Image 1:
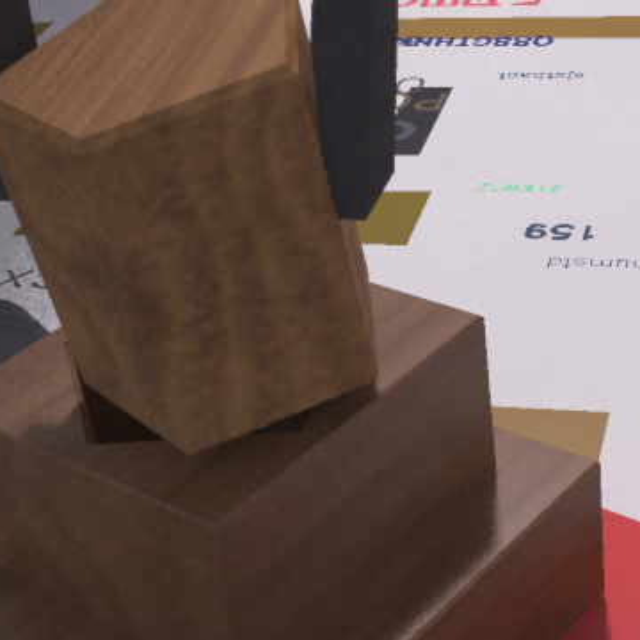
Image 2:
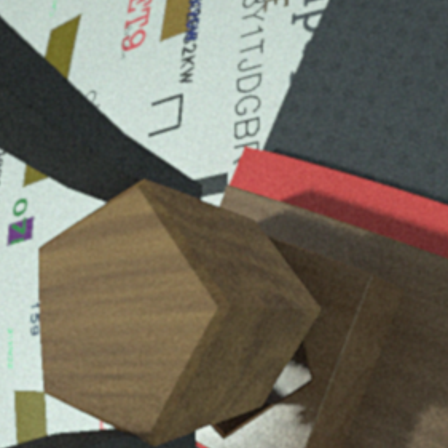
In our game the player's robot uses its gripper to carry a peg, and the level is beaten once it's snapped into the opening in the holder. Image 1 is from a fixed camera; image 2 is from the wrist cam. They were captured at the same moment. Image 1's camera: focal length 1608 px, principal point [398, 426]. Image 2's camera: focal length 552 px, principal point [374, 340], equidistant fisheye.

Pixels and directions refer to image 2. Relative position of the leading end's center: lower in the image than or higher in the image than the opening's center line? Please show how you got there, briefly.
Leading end at [232, 313], opening at [229, 341]
Gap along the axis ≈ 2.2 mm
Pushed straight in, it lands at [238, 314]
Its miss has a component of 27.4 px up in the image
Scale that way ≈ 4.57 px/mm
Offset = 27.4 / 4.57 = 6.0 mm
=> Higher
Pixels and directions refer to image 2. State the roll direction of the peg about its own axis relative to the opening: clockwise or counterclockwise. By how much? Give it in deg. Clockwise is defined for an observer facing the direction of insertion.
Counterclockwise, 23°
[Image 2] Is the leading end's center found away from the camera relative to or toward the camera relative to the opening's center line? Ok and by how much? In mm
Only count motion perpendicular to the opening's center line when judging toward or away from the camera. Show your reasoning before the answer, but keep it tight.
Image 2: leading end at [232, 313], opening at [229, 341]
Image 1: leading end at [245, 355], opening at [211, 358]
Let g be the gap along the axis, d the offset away from image 2's camera, and s the offset downward in image 2
s ≈ -6.0 mm
In image 2 it looks -0.3 mm out along the axis: 0.53 g + 0.84 d + 0.04 s = -0.3
In image 1 it looks -0.4 mm out along the axis: 0.86 g + 0.43 d + 0.29 s = -0.4
Solving: g = 2.3 mm, d = -1.5 mm
=> Toward, 1.5 mm
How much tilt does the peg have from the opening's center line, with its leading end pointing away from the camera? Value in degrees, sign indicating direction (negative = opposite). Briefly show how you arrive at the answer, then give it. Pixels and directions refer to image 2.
If it were straight, the peg would be seen about 32° from end-on
It's seen about 27° from end-on
Its rear end leans 32 - 27 = 5° toward the camera, so its leading end points away from the camera
=> 5
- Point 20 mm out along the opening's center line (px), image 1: [184, 219]
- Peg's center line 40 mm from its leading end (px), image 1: [151, 66]
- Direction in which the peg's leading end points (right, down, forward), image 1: [0.20, 0.77, 0.60]
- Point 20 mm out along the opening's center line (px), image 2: [174, 337]
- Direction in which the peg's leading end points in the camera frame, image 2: [0.22, -0.04, 0.98]
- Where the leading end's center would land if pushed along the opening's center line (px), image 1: [248, 370]
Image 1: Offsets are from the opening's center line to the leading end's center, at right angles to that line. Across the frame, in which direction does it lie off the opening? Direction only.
right
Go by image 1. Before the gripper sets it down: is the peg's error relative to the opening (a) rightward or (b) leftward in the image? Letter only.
a
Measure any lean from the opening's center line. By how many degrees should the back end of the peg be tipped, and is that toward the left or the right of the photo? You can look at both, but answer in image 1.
6°, toward the right.
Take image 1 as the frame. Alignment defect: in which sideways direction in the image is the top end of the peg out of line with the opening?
Left
